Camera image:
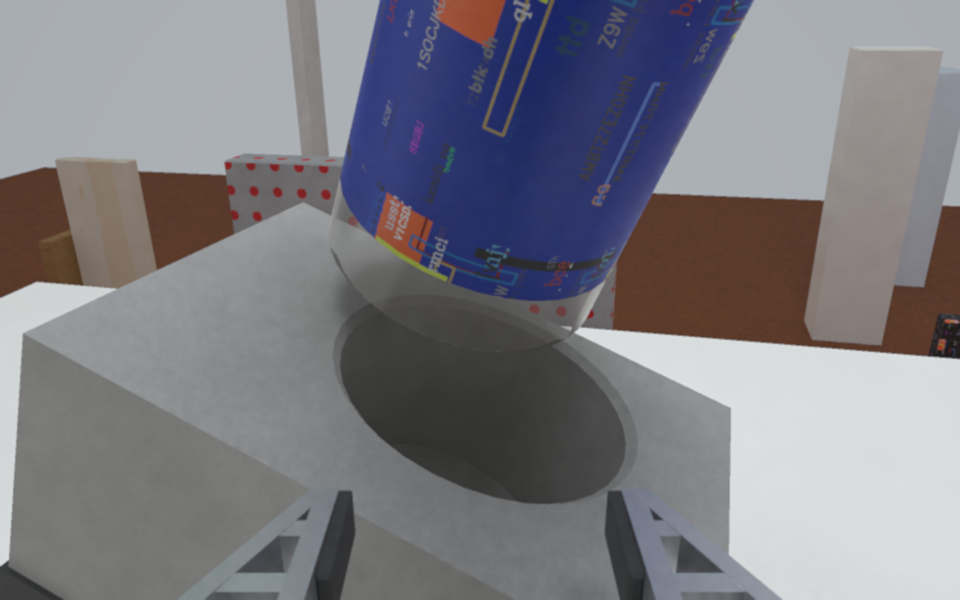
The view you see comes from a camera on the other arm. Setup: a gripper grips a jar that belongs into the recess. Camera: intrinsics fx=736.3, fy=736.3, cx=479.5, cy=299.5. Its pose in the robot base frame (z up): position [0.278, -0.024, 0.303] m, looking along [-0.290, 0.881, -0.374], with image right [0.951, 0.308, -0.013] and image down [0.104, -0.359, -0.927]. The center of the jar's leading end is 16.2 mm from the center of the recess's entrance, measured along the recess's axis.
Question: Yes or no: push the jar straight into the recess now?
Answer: No. Tilt the jar's back end 9° away from the camera, pivoting on its leading end. Move the jar 16 mm right and 19 mm towards the camera. Then guide it straight in.

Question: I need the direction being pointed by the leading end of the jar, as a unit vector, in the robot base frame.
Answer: [-0.38, 0.15, -0.91]

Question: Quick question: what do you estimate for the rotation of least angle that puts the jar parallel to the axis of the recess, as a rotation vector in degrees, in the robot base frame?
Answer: [-8, -2, 3]

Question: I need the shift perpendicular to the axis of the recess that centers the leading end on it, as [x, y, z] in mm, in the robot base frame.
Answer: [17.8, -16.3, -6.9]

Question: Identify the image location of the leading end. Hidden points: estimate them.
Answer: [461, 262]

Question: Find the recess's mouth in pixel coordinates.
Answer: [490, 383]

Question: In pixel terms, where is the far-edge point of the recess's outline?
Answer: [510, 317]

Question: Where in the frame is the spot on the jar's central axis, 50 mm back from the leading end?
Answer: [535, 64]

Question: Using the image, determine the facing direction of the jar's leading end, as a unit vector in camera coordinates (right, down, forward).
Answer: [-0.30, 0.75, 0.59]

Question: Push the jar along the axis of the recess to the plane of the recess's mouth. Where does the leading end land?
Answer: [440, 318]

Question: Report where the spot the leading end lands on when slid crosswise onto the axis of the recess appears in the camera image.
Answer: [515, 324]
